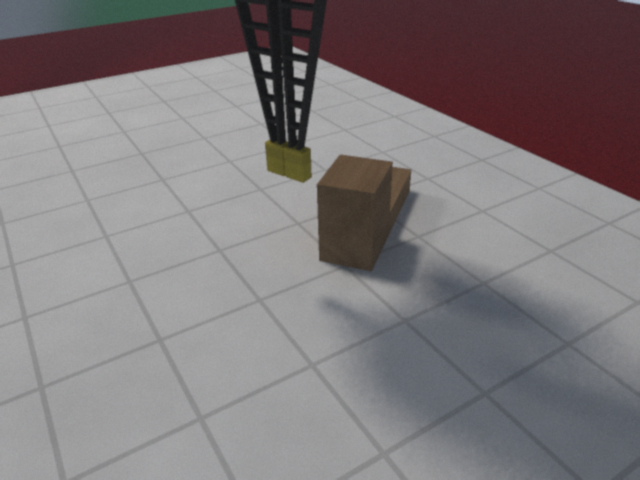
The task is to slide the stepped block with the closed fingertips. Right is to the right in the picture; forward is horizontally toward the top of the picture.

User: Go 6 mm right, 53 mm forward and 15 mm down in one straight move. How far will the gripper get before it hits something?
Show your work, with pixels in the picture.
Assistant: Path of the gripper's tip: (289, 174) to (305, 154)
Height above the table: 67 mm to 52 mm
Nothing is in the way.
Answer: All the way
